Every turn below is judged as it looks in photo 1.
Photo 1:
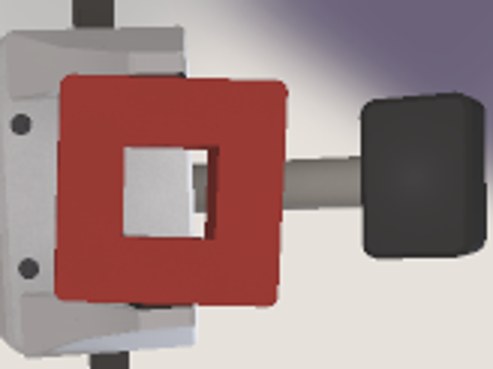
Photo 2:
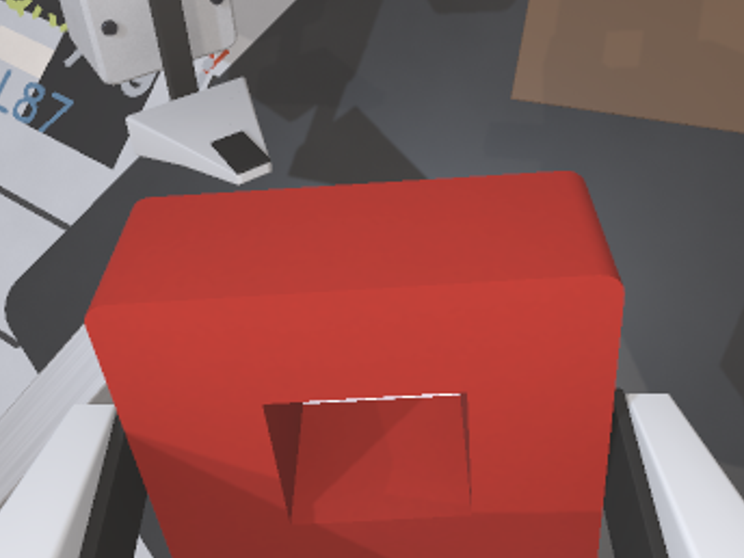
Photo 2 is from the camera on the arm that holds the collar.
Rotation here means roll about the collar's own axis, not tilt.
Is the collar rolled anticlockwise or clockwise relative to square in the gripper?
clockwise

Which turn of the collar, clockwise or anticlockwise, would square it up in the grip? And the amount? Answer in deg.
5° anticlockwise
